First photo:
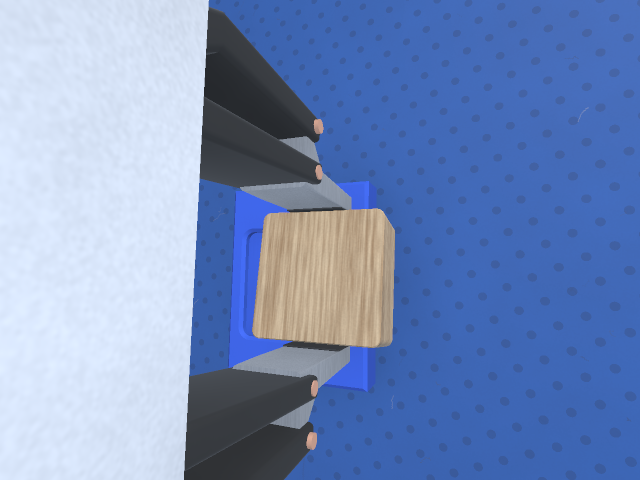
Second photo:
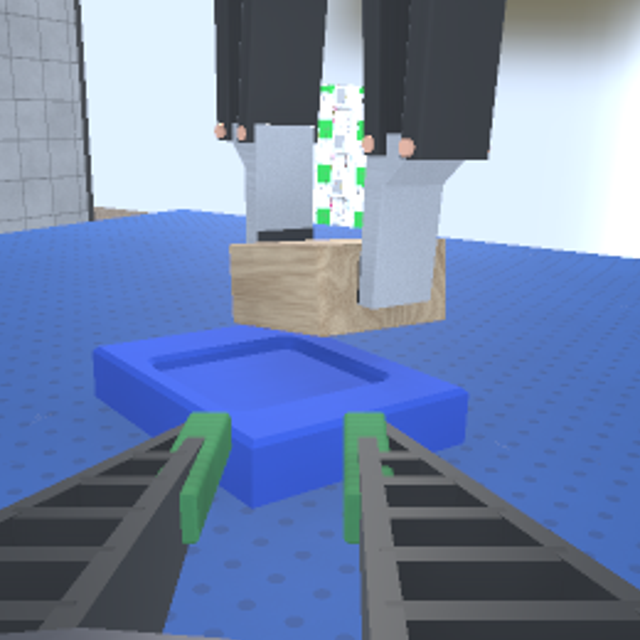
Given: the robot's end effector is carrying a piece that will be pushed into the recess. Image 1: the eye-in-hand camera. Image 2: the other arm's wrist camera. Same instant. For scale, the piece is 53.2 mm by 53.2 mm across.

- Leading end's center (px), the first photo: (336, 282)
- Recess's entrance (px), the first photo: (289, 284)
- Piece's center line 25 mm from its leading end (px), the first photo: (317, 274)
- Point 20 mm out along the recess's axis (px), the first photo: (270, 284)
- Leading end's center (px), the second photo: (338, 321)
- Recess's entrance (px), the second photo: (267, 368)
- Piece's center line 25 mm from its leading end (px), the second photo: (336, 246)
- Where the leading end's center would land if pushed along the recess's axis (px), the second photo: (337, 353)
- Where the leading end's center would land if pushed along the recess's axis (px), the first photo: (343, 282)

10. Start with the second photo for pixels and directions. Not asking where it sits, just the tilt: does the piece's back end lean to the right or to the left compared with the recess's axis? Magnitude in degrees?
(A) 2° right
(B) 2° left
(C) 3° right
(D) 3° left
D

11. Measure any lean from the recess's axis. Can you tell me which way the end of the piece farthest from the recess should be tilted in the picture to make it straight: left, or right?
Right

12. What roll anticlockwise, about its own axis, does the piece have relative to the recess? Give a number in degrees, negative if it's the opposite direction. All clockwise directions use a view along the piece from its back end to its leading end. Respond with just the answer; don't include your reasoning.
0

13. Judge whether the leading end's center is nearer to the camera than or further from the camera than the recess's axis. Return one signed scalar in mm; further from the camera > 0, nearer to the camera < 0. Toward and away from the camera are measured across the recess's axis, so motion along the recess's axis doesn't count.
18.7

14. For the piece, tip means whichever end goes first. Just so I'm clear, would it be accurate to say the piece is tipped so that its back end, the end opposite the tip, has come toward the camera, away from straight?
No

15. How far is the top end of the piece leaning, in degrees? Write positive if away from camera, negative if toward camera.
+7°
